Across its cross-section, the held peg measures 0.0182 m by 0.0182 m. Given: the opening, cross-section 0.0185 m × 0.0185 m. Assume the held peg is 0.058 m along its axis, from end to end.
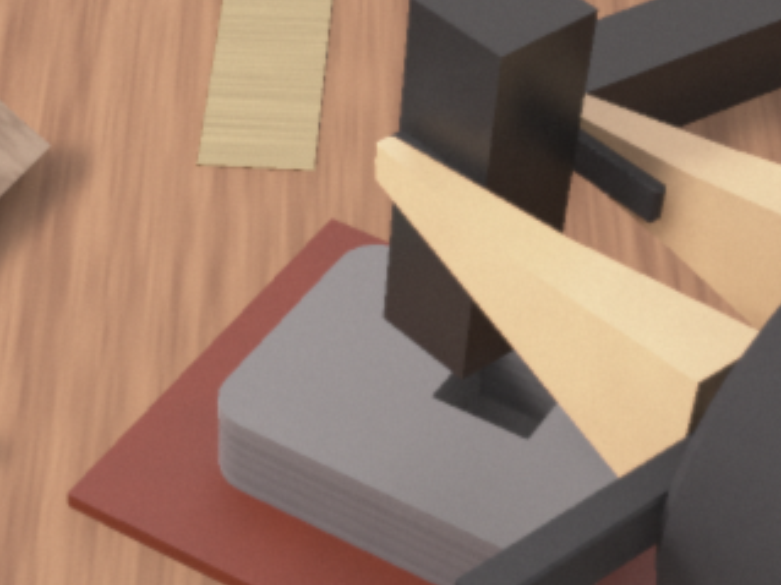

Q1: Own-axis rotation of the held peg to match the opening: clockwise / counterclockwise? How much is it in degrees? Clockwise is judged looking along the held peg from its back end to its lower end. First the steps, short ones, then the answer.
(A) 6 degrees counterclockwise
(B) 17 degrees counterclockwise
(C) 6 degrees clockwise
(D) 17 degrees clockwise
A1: Across its lower end, its midline runs from (426, 294) to (505, 355)
Matched to the opening, that would run from (415, 303) to (516, 346)
So it's rolled about 17° clockwise
=> B
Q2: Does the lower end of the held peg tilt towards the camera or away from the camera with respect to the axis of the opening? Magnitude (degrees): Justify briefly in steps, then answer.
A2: If it were straight, the held peg would be seen about 47° from end-on
It's seen about 49° from end-on
Its back end leans 49 - 47 = 2° away from the camera, so its lower end points towards the camera
=> towards, 2 degrees
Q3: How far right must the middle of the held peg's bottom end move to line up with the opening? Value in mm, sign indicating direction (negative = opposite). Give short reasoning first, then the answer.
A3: Lower end at (465, 324), opening at (506, 385)
Gap along the axis ≈ 24.8 mm
Pushed straight in, it lands at (454, 435)
Its miss has a component of 45.9 px left
Scale that way ≈ 6.03 px/mm
Offset = 45.9 / 6.03 = 7.6 mm
=> +7.6
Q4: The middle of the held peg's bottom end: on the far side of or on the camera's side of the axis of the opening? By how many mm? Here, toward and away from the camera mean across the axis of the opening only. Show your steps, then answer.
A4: Lower end at (465, 324), opening at (506, 385)
Gap along the axis ≈ 24.8 mm
Pushed straight in, it lands at (454, 435)
Its miss has a component of 55.0 px towards the camera
Scale that way ≈ 4.26 px/mm
Offset = 55.0 / 4.26 = 12.9 mm
=> camera's side, 12.9 mm
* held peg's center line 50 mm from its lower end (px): (498, 50)
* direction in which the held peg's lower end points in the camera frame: [-0.01, 0.65, 0.76]
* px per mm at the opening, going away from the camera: 4.2
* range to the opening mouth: 37.4 cm
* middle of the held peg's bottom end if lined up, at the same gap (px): (519, 273)
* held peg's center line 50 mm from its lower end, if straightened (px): (490, 58)
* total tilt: 2 degrees
